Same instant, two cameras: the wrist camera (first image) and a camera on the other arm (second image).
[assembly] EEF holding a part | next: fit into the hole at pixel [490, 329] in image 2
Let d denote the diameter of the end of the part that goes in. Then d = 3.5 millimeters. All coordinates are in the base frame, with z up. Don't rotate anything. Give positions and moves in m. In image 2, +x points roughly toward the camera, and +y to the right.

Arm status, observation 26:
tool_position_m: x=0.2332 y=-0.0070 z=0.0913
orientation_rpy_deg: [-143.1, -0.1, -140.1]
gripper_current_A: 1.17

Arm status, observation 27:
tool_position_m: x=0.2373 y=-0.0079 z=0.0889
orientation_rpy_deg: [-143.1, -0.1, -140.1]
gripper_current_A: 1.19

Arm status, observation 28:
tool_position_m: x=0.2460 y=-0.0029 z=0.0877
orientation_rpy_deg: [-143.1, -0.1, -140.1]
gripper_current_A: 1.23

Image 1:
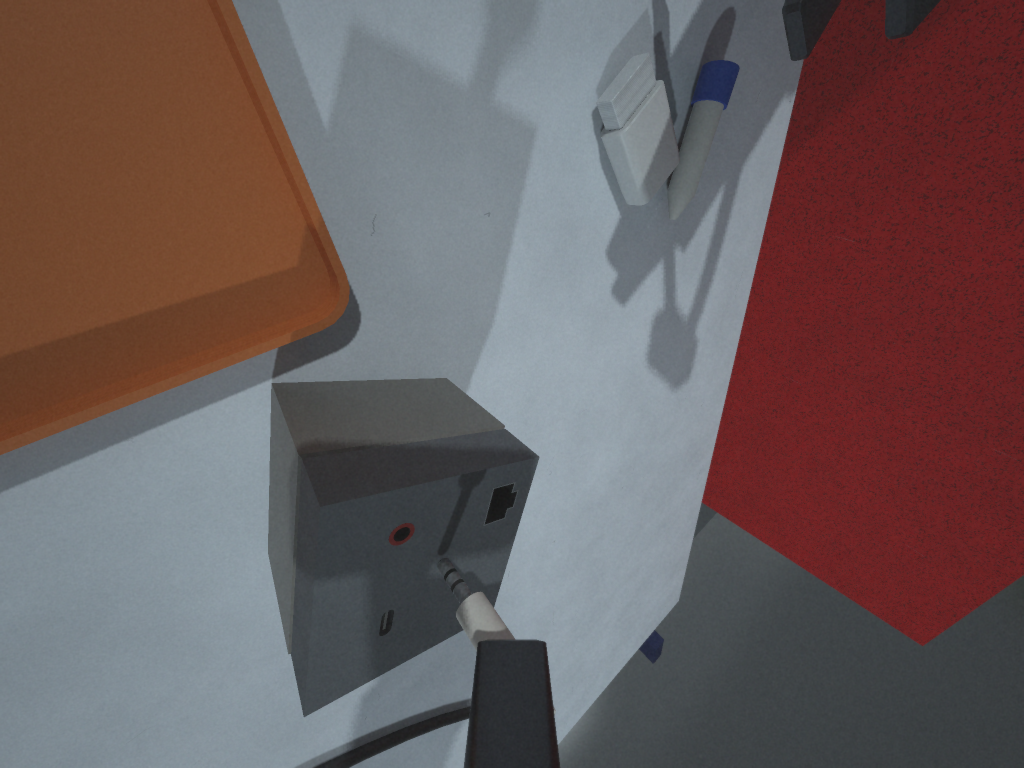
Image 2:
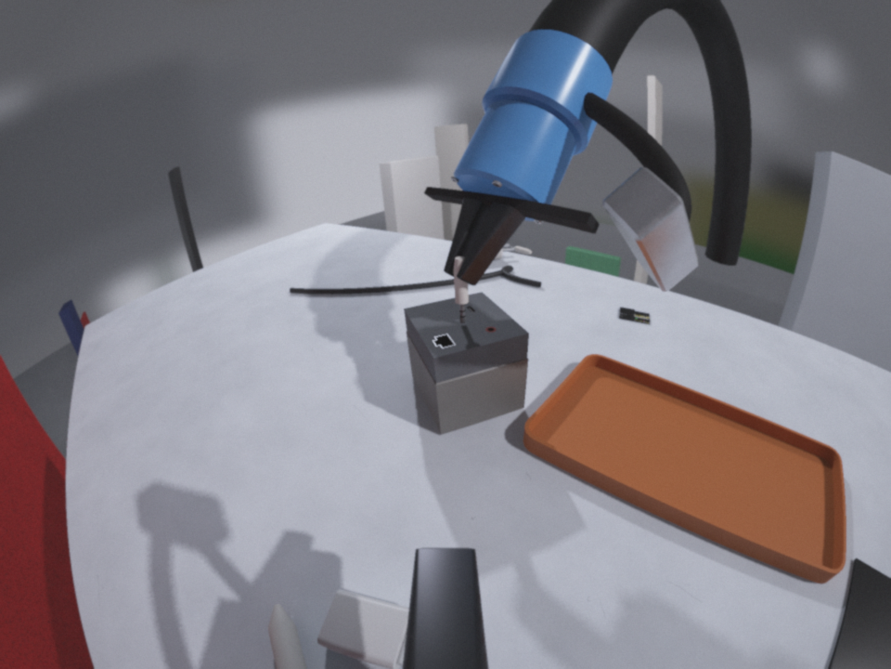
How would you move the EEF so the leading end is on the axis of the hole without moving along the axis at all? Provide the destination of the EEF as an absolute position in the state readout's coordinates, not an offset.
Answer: x=0.2529 y=0.0134 z=0.0877

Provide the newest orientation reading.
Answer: [-143.1, -0.1, -140.1]
